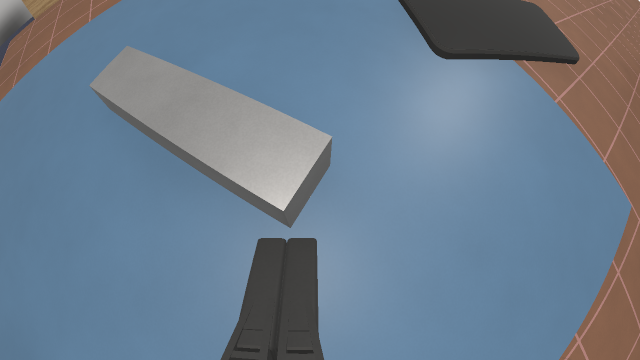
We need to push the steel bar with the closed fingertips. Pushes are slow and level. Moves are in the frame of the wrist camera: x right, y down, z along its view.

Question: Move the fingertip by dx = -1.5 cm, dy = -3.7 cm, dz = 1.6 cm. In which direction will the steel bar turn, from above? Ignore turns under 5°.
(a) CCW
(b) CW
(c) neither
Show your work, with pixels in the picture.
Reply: The push goes from (288, 252) to (254, 146).
In the picture, it goes mostly up.
The center of mass is at (186, 116).
The push's line passes right of the center of mass.
Pushing up, right of the center of mass, turns it counterclockwise.
Answer: a

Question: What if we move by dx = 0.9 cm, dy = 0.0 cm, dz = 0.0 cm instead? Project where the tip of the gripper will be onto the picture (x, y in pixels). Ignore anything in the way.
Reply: (314, 253)

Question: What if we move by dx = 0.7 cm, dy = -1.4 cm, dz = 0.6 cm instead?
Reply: (310, 209)
